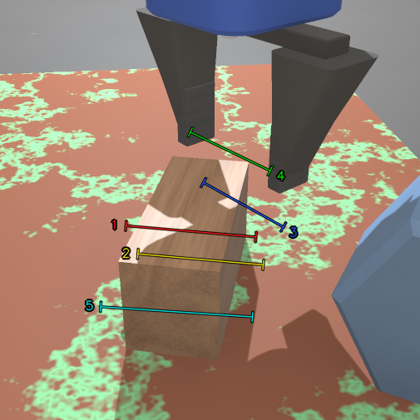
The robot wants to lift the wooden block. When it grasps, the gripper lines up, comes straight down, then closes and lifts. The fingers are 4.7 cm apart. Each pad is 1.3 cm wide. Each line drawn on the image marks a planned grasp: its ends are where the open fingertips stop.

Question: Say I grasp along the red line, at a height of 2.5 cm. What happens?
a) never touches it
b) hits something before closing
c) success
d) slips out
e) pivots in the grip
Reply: c
